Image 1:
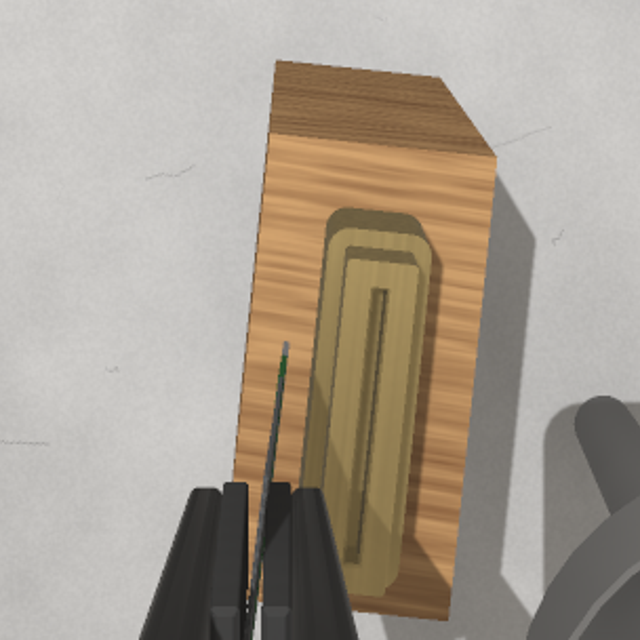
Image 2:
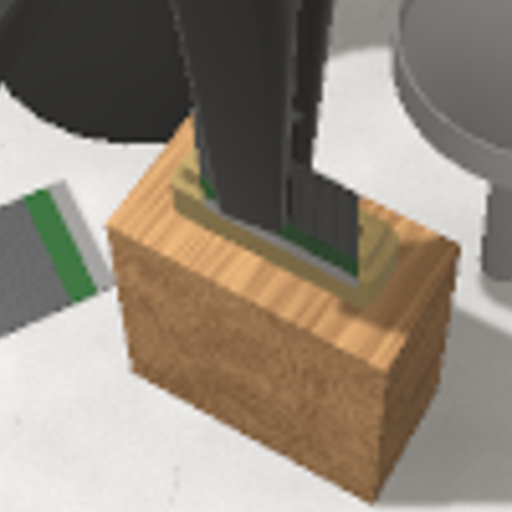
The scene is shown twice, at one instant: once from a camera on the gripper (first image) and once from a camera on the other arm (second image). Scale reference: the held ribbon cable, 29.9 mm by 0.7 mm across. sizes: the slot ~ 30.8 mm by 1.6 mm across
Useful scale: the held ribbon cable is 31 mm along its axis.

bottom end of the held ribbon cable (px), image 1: [270, 476]
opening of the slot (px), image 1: [366, 427]
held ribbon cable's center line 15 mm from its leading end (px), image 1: [259, 547]
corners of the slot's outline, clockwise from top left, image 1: [373, 290], [387, 291], [358, 565], [344, 564]
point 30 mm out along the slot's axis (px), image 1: [386, 576]
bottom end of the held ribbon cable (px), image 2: [280, 245]
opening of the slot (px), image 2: [283, 192]
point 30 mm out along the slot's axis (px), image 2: [283, 92]
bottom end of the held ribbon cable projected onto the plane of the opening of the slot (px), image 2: [280, 252]
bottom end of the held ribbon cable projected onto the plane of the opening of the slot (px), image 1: [270, 467]

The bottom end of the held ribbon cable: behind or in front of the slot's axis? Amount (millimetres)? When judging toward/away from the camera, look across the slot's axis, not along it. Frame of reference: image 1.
3.9 mm behind

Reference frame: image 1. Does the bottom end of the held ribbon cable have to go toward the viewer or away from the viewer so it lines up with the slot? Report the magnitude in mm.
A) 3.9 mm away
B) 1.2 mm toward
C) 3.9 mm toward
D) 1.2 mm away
C

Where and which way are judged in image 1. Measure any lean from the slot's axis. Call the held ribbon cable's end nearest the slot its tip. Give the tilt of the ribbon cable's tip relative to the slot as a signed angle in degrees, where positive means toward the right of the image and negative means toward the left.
+3°

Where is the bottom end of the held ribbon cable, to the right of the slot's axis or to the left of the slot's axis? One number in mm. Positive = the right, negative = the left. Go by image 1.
-10.9

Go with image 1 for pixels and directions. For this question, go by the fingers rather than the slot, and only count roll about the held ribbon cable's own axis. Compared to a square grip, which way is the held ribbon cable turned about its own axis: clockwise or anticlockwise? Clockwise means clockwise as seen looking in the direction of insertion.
clockwise

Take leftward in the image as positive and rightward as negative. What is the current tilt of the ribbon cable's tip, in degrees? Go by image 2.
-2°

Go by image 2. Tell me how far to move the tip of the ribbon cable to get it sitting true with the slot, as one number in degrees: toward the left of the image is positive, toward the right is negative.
2°
